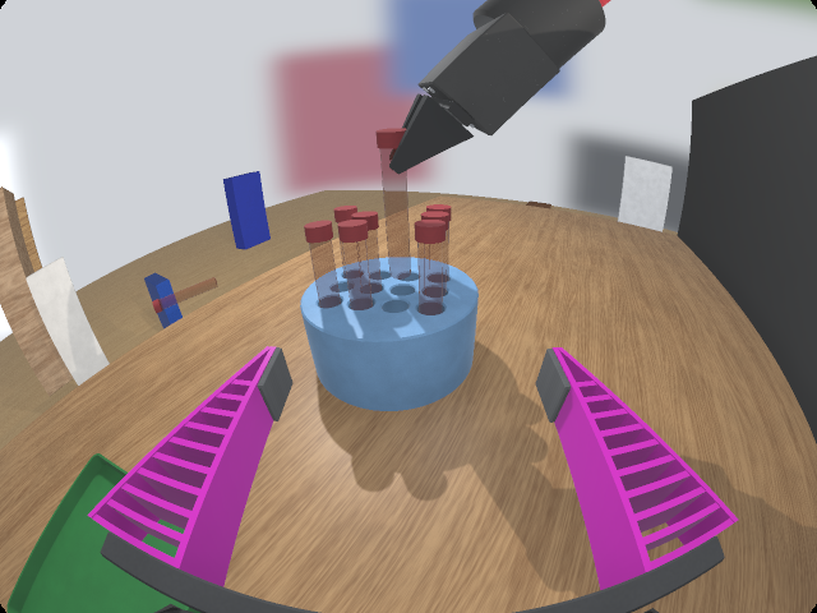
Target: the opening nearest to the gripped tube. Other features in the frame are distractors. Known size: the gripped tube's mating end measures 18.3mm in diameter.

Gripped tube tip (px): [400, 274]
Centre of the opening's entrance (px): [402, 289]
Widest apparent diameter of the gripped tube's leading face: 19 px
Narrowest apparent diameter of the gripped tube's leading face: 10 px
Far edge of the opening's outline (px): [402, 283]
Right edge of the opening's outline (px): [415, 288]
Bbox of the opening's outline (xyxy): [390, 283, 415, 295]
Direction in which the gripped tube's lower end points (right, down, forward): [0.04, 0.77, 0.64]
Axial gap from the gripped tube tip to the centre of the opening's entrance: 14 mm
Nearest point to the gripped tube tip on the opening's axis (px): [402, 275]
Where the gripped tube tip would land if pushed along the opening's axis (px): [401, 288]
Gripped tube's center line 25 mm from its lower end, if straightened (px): [398, 246]
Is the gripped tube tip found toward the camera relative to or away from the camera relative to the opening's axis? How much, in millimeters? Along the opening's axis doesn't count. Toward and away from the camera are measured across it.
Unclear from this view: probably between 3 mm toward and 8 mm away. A closer look or another angle would help.
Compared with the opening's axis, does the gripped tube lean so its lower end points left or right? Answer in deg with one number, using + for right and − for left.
0.4
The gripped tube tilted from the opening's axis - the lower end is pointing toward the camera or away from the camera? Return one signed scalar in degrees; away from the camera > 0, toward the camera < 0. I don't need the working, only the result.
10.1
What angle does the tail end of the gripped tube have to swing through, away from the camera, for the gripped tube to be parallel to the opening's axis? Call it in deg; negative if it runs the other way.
10.1
